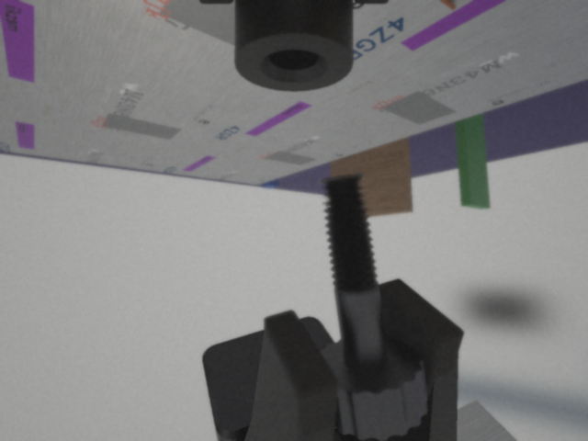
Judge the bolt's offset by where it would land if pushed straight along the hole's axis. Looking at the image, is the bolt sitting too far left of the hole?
No
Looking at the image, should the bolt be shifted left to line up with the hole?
Yes
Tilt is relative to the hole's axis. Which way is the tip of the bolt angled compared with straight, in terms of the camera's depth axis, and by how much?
Toward the camera, 6°
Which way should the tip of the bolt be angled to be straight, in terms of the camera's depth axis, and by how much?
Away from the camera, 6°
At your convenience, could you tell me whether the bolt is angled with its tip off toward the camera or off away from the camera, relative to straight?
Toward
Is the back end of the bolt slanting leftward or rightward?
It slants rightward.
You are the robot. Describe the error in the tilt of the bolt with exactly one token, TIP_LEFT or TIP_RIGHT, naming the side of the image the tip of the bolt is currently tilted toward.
TIP_LEFT
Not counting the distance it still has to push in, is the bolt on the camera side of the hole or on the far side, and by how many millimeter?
On the camera side, 2.4 mm.
